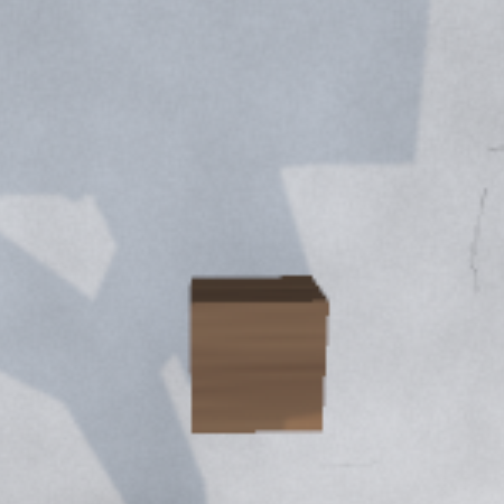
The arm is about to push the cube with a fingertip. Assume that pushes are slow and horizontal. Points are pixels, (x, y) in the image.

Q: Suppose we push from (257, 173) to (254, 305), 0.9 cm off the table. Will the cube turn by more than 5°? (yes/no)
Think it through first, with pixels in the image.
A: In the image, it goes mostly down.
The center of mass is at (253, 351).
The push's line passes through the center of mass.
Pushing down, through the center of mass, slides it with almost no turn.
Answer: no
